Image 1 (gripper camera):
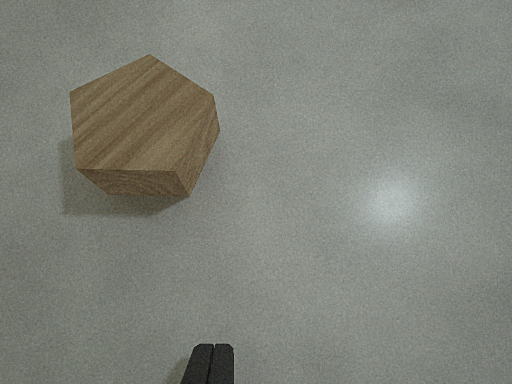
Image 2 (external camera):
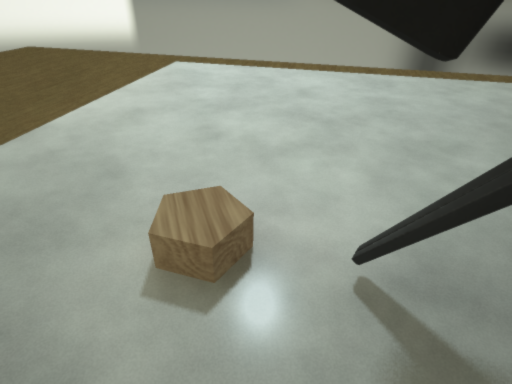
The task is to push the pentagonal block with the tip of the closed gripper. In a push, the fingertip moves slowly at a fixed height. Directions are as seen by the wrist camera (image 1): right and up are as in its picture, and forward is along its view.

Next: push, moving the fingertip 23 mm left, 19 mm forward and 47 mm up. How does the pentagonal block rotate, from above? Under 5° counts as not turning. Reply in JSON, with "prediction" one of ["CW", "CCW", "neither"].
{"prediction": "neither"}

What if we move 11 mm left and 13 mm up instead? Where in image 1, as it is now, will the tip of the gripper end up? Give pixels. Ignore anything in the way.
(170, 298)
